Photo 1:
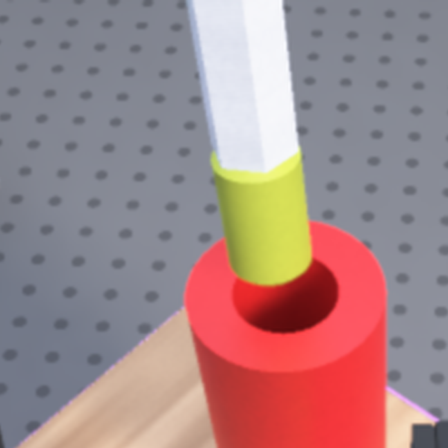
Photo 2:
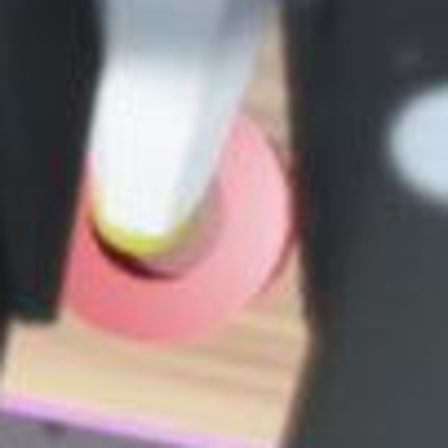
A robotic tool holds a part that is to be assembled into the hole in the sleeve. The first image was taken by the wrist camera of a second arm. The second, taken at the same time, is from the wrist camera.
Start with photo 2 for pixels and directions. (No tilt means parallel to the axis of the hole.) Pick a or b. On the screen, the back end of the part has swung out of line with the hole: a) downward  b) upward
b
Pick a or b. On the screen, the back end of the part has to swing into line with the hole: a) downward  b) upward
a
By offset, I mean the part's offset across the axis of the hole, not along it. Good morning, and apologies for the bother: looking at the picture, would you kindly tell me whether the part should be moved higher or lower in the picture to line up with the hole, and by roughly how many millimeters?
Lower, by 0.9 mm
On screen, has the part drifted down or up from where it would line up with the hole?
Up
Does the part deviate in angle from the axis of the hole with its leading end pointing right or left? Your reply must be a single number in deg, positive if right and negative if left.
-6
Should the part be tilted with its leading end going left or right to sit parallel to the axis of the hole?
right
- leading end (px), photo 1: x=271, y=264
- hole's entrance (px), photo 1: x=285, y=292
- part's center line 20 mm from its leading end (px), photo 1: x=246, y=93
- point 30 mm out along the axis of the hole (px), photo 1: x=259, y=60
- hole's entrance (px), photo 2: x=157, y=212
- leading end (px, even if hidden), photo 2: x=144, y=201
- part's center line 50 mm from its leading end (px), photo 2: x=158, y=115
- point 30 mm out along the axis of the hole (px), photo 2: x=122, y=209
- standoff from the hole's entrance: 0.0046 m
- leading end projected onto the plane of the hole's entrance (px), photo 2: x=149, y=201
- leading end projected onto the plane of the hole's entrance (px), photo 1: x=275, y=294
